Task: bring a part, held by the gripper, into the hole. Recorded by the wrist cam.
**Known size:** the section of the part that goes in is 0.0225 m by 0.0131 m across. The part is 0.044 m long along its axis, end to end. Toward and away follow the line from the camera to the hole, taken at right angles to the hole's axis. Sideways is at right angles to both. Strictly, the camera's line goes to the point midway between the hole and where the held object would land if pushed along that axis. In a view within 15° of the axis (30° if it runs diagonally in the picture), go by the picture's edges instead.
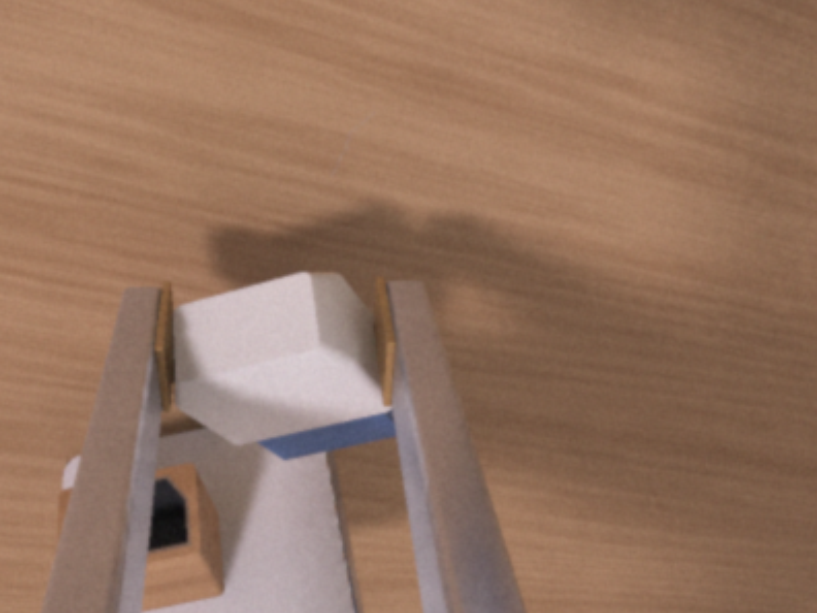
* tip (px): x=338, y=412
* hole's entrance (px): x=127, y=520
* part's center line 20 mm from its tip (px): x=300, y=377
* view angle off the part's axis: 24°
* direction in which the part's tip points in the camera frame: [0.38, 0.49, 0.79]
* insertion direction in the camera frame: [0.20, 0.70, 0.68]
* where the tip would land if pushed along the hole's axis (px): x=350, y=454
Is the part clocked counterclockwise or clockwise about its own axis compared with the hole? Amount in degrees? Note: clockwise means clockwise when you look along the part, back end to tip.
clockwise, 5°
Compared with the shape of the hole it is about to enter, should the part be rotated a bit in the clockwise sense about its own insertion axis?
No
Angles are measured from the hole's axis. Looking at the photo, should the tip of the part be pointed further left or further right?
It should be pointed further left.
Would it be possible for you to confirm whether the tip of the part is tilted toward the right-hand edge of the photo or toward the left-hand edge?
It is tilted toward the right-hand edge.
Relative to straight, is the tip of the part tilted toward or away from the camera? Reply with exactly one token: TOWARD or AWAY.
AWAY
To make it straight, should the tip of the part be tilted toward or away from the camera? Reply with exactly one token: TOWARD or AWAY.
TOWARD
